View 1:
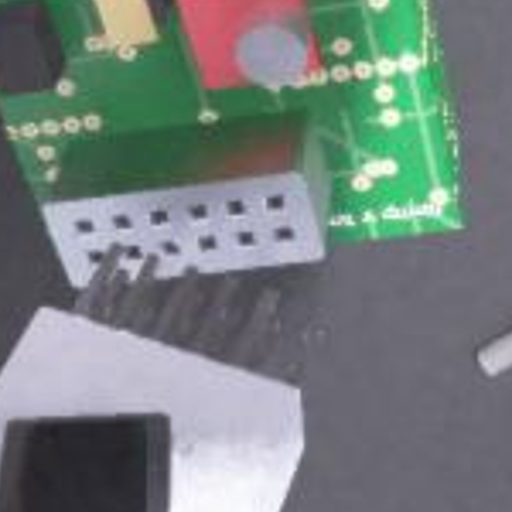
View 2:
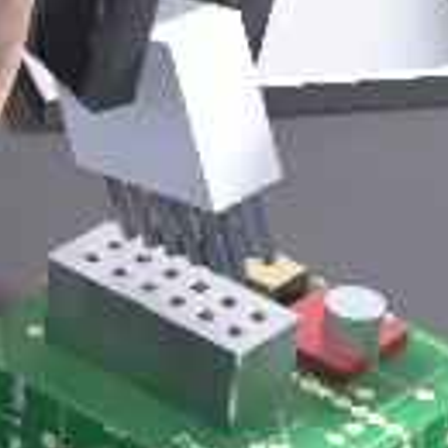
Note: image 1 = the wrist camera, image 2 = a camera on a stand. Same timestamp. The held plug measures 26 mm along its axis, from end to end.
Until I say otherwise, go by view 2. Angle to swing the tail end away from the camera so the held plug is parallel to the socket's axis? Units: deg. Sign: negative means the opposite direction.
-4
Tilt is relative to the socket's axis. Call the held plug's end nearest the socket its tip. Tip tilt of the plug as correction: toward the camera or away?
As correction, the tip should be tilted 4° away from the camera.
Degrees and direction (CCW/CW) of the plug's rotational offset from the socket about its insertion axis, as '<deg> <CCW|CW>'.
13 CW
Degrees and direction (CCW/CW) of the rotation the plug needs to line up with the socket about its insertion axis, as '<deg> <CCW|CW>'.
13 CCW
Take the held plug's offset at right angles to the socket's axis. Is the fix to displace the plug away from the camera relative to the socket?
Yes
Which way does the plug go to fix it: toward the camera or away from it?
Away from the camera, 3 mm.
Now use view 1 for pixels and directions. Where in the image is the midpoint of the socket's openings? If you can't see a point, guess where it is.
(183, 232)
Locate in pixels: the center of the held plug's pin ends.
(214, 287)
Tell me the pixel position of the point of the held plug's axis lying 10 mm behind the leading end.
(164, 390)
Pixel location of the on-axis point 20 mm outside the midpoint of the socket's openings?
(140, 413)
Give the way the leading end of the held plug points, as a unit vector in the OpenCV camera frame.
[0.36, -0.60, 0.72]
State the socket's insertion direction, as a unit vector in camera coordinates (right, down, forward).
[0.09, -0.46, 0.88]
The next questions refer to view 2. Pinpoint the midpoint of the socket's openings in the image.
(173, 285)
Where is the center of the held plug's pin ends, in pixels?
(199, 250)
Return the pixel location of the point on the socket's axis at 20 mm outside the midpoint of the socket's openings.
(192, 105)
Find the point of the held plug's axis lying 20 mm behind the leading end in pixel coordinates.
(147, 61)
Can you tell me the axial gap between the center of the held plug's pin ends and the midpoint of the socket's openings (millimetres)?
6 mm
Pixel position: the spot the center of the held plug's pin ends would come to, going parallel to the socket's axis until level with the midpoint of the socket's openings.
(193, 305)
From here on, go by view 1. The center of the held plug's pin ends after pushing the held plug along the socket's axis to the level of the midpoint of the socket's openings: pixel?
(224, 238)
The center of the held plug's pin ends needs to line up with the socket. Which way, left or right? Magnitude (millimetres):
left, 4 mm
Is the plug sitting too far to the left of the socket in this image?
No
